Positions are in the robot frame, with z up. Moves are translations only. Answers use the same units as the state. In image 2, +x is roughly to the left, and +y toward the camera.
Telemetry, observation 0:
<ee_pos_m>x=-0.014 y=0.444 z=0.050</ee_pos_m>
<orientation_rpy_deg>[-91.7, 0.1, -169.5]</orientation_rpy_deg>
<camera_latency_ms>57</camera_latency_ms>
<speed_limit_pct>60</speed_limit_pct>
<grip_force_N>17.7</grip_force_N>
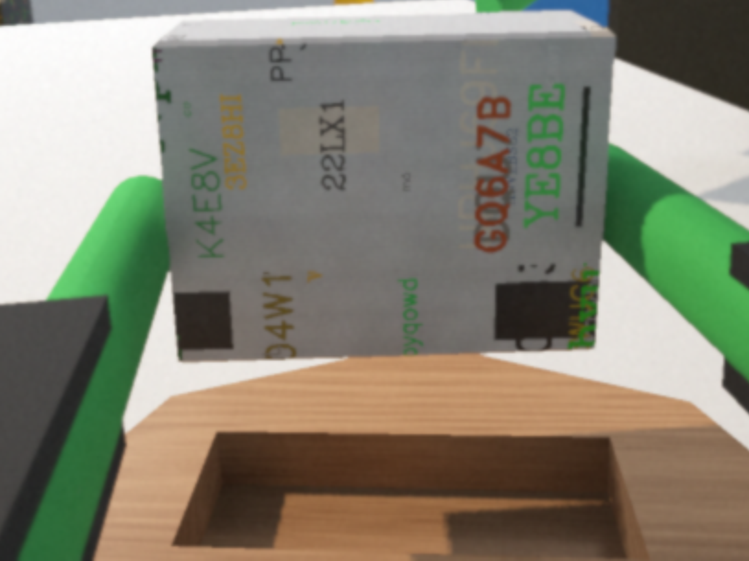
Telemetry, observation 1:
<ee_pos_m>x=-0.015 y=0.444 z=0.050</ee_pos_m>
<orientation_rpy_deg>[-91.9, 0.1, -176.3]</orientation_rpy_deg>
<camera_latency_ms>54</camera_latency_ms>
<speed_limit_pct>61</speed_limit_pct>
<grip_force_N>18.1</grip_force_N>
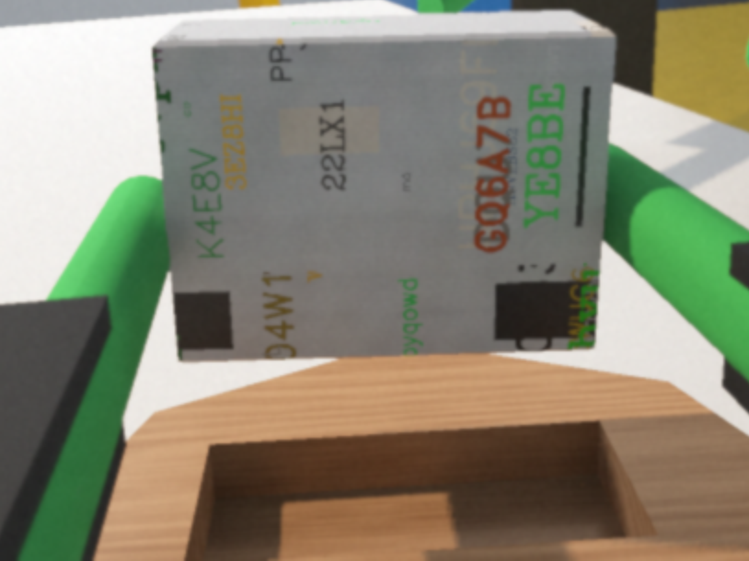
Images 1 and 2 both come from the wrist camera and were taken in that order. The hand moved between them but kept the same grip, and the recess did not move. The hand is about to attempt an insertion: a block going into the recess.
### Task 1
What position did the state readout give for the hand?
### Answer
x=-0.015 y=0.444 z=0.050
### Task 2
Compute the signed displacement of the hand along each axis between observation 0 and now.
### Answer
x=-0.001 y=0.000 z=0.000
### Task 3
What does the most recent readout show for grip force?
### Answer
18.1 N
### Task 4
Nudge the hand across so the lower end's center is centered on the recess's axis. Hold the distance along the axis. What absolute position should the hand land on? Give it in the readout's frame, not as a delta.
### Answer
x=-0.018 y=0.451 z=0.050
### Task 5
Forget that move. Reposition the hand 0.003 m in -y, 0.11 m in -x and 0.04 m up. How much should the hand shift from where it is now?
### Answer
x=-0.110 y=-0.003 z=0.040
